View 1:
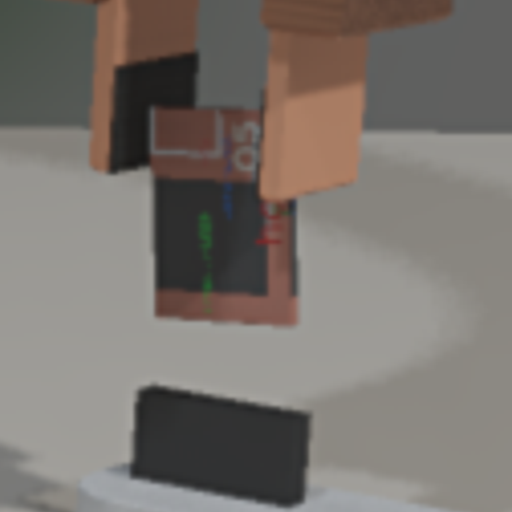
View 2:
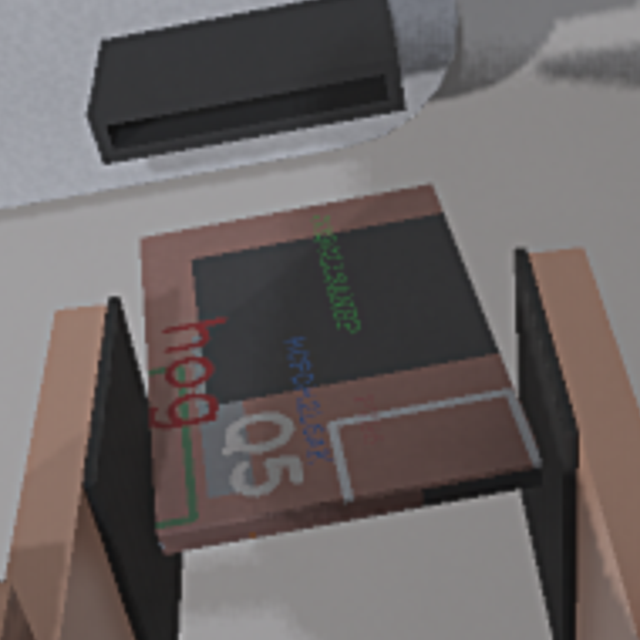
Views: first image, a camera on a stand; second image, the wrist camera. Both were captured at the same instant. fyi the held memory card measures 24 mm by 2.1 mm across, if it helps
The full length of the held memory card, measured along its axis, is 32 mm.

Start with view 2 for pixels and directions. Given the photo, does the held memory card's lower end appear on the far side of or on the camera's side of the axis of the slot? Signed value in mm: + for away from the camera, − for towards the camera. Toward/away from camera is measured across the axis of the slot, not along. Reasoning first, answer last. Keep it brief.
View 2: leading end at (287, 219), slot at (246, 113)
View 1: leading end at (226, 321), slot at (223, 401)
Let g be the gap along the axis, d the offset away from view 2's camera, and s the offset to the right in view 2
s ≈ 3.3 mm
In view 2 it looks 8.6 mm out along the axis: 0.51 g + 0.86 d - 0.02 s = 8.6
In view 1 it looks 11.9 mm out along the axis: 0.98 g + 0.17 d + 0.13 s = 11.9
Solving: g = 11.1 mm, d = 3.5 mm
Answer: 3.5
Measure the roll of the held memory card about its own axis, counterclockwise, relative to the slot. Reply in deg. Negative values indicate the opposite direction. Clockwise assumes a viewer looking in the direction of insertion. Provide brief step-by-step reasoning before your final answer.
Across its leading end, its midline runs from (141, 246) to (432, 192)
Matched to the slot, that would run from (143, 253) to (432, 185)
So it's rolled about 3° clockwise
Answer: -3
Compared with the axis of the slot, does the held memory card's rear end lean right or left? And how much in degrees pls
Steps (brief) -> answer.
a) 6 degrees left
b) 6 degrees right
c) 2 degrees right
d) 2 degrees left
Leading end at (287, 219)
30 mm back along its center line: (346, 487)
If it were straight, that would be at (298, 497)
The difference has a component of 48.7 px right
At about 15.94 px/mm, that's 48.7 / 15.94 = 3.1 mm
Its rear end leans asin(3.1 / 30) = 6° that way, so its leading end points left
Answer: b
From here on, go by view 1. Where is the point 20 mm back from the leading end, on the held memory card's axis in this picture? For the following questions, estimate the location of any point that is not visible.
(223, 189)
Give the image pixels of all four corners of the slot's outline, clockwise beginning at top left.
(148, 389), (156, 386), (299, 413), (291, 415)
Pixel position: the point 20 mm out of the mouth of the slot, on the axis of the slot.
(233, 269)
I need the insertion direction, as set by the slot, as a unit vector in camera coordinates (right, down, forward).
[-0.05, 0.96, 0.27]
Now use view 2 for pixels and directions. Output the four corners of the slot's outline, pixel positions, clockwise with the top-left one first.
(105, 125), (384, 74), (389, 100), (113, 150)
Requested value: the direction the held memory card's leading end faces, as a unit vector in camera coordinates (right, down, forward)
[-0.10, -0.61, 0.79]
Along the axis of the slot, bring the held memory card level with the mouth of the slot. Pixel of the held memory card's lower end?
(284, 146)
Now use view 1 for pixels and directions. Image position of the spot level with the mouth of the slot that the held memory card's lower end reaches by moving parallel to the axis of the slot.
(220, 394)
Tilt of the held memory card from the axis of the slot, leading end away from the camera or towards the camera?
towards
